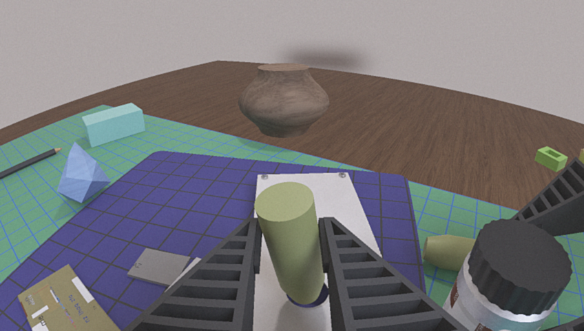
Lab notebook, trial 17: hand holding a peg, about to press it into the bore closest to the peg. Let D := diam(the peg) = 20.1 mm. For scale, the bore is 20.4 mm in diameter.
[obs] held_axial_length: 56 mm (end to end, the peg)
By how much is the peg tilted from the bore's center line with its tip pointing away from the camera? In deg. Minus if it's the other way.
+8
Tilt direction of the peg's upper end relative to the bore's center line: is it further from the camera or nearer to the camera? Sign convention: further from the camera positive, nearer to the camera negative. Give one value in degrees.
-8
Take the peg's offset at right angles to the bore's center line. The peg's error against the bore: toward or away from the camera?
Toward
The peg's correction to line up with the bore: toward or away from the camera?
Away
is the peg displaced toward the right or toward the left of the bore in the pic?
toward the left
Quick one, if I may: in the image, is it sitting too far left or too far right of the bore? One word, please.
left
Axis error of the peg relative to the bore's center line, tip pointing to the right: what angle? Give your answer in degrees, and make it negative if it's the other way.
+9
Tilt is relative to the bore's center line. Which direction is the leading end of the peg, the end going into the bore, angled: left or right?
right
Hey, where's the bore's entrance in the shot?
(307, 290)
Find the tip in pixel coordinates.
(305, 292)
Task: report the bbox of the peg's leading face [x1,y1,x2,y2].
[291, 280, 319, 304]
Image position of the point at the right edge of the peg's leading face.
(319, 291)
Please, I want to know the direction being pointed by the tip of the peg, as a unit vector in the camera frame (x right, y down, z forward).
[0.16, 0.82, 0.56]
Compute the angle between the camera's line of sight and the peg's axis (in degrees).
33°
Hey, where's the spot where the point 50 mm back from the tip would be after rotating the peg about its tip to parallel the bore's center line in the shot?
(308, 202)
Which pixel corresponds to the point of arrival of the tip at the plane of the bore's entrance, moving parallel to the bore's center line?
(305, 296)
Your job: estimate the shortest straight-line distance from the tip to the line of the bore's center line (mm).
3.9 mm
